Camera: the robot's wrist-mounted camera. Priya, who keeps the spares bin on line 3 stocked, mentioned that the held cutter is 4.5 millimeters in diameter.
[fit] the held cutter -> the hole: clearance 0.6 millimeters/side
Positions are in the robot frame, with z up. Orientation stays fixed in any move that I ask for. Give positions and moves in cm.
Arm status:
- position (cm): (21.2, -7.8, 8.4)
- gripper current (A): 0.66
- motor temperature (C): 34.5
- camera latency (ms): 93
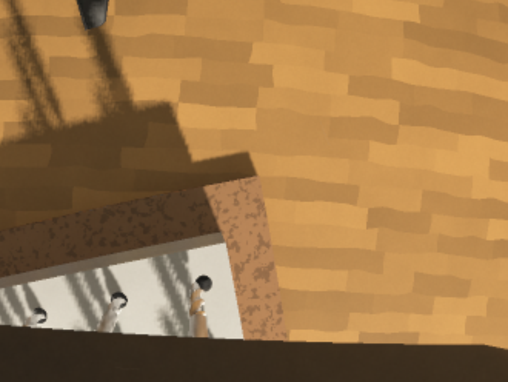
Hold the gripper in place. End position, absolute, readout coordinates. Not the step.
(21.2, -7.8, 8.4)
